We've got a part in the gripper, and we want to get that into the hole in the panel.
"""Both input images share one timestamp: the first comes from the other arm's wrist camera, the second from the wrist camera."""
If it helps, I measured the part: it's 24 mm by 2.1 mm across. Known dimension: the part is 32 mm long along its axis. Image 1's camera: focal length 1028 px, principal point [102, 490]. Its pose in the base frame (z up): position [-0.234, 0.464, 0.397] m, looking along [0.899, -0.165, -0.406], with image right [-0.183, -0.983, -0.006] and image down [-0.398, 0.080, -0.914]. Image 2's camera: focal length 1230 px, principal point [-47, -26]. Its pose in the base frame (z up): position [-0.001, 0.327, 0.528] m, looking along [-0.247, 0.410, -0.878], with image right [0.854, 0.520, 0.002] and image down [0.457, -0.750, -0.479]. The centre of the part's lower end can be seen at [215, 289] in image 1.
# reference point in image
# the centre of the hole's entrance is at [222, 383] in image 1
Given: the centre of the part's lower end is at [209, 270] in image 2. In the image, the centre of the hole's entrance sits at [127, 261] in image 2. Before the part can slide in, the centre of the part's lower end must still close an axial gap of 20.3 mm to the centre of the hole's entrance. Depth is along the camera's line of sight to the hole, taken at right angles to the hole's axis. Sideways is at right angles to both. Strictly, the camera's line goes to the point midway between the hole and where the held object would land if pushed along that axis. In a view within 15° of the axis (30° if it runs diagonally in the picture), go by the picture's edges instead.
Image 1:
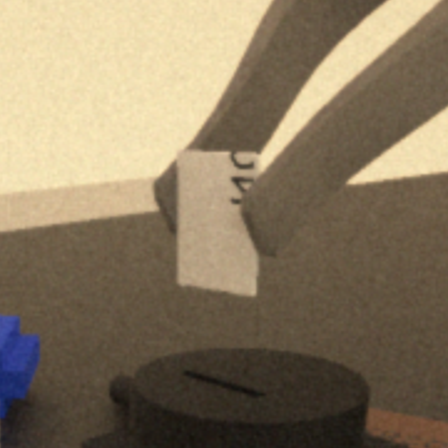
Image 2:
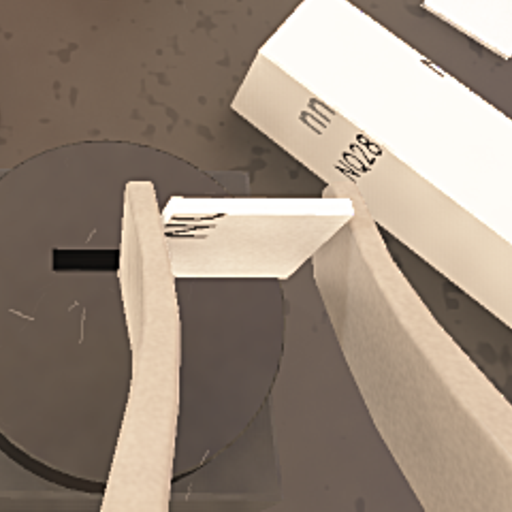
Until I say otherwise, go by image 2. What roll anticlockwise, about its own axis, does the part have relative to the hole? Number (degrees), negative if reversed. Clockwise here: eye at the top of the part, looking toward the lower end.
+1

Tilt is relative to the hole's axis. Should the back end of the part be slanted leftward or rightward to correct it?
It should be slanted leftward.

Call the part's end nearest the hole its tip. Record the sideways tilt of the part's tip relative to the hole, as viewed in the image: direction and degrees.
Left, 2°

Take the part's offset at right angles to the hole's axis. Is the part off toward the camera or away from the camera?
toward the camera

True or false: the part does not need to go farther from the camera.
False
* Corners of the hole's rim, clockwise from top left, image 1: [178, 373], [189, 370], [268, 394], [257, 398]
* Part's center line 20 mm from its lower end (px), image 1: [216, 205]
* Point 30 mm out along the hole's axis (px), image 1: [227, 259]
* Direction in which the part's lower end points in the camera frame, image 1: [0.03, 0.92, 0.38]
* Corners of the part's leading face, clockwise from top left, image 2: [131, 263], [284, 264], [286, 278], [132, 276]
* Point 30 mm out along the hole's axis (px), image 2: [152, 206]
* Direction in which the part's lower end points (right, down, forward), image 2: [-0.04, 0.48, 0.88]
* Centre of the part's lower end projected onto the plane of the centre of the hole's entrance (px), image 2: [186, 302]
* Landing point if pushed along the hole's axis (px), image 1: [212, 369]
